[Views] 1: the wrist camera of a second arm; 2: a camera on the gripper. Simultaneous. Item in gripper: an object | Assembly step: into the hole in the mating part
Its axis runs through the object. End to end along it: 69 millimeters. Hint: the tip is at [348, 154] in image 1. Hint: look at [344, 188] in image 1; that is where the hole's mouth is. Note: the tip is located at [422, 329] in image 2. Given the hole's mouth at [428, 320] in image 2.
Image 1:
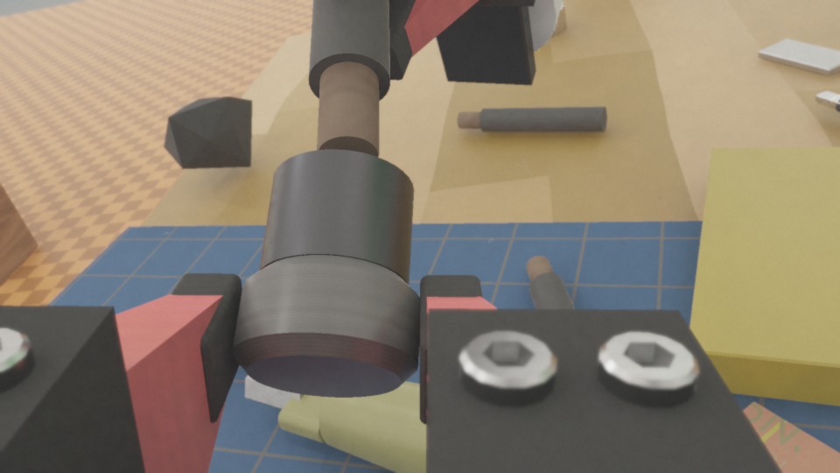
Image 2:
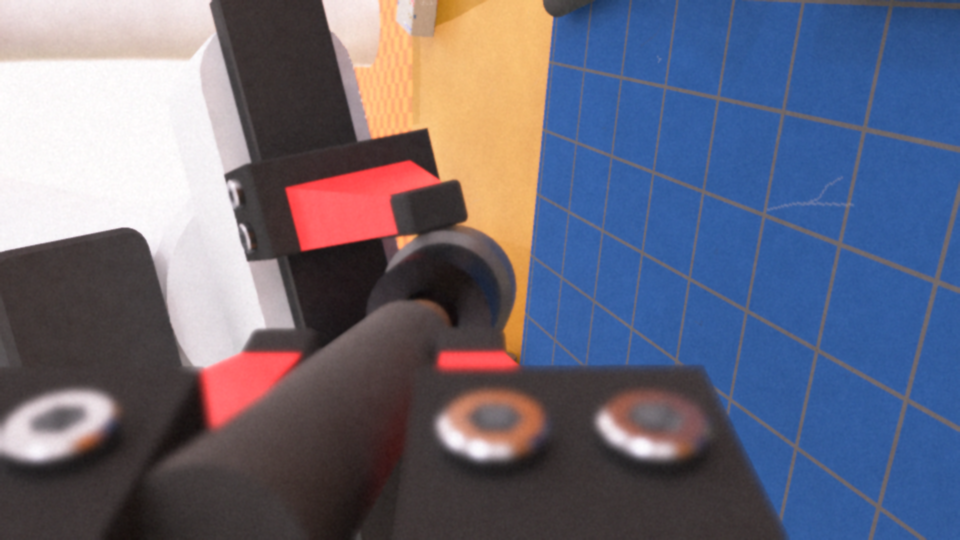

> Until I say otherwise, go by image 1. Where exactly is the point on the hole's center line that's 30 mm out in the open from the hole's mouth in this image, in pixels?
[363, 5]

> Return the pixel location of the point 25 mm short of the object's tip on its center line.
[351, 14]

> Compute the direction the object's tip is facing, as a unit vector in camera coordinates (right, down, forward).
[0.03, 0.87, -0.50]

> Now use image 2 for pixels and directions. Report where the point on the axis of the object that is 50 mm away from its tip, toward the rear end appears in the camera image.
[313, 452]

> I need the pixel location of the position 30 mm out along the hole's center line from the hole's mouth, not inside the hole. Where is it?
[371, 393]

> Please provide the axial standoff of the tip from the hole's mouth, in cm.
0.5 cm

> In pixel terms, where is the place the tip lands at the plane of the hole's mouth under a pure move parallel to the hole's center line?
[429, 320]

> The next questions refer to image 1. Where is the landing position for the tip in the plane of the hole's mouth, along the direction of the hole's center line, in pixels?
[344, 188]

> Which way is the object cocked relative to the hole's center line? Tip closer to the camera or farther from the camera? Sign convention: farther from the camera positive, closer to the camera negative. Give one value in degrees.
-4

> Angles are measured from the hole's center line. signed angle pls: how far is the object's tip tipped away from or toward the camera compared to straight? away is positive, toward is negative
-4°

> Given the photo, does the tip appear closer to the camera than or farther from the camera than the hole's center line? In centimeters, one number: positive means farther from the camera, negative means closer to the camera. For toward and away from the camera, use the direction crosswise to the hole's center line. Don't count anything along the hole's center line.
0.0

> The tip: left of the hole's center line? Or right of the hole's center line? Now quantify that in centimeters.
0.0 cm

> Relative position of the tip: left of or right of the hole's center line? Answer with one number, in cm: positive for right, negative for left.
0.0

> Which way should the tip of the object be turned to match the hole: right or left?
Left

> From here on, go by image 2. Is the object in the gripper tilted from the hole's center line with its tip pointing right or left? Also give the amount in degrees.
Left, 3 deg

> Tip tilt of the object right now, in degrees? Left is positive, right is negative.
+3°
